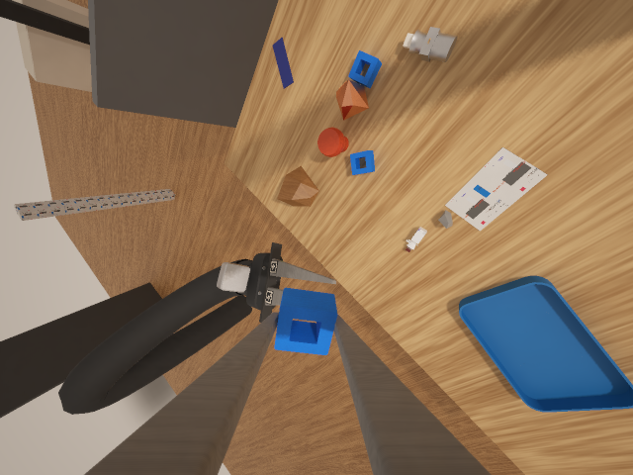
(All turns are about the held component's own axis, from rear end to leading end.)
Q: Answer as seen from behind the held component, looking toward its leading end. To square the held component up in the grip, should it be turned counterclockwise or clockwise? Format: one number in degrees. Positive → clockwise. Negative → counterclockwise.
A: -7
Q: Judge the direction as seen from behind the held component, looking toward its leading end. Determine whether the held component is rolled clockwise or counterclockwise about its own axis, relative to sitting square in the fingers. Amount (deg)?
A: clockwise, 7°
